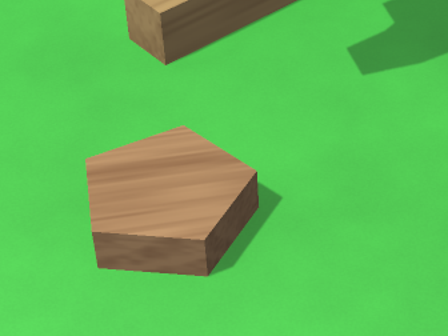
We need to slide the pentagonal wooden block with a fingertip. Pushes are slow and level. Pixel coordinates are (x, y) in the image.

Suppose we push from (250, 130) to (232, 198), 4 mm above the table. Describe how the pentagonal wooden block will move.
It slides, and turns clockwise by about 30° (seen from above).
